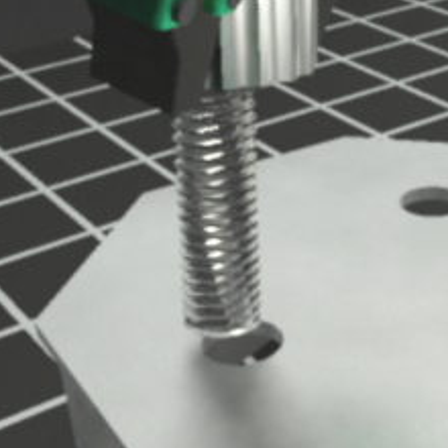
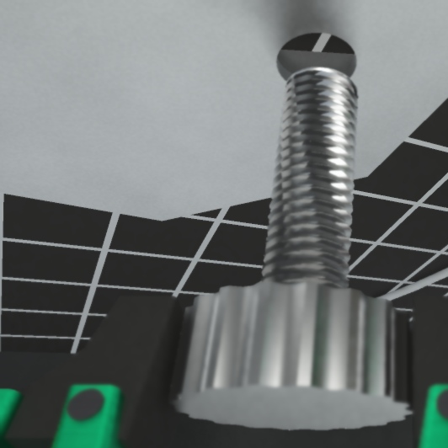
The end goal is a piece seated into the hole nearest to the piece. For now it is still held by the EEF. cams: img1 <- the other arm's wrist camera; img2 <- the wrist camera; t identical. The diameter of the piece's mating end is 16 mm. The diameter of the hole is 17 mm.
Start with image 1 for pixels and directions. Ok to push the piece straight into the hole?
Not yet. Swing the piece's tail end 3.6 degrees left and 7.3 degrees closer to the camera, pivoting on its leading end. Shift the piece 3.6 mm right and 1.9 mm closer to the camera. Then push it straight in.
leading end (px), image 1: [222, 322]
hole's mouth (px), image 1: [242, 341]
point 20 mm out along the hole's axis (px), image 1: [233, 256]
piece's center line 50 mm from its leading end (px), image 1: [212, 77]
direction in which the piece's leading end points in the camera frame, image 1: [-0.02, 0.91, 0.41]
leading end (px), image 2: [321, 90]
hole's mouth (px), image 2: [317, 63]
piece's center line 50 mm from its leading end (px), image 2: [302, 311]
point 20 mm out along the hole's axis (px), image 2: [324, 138]
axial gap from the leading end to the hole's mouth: 3.9 mm
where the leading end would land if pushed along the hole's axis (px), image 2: [320, 76]
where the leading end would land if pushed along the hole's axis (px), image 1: [224, 338]
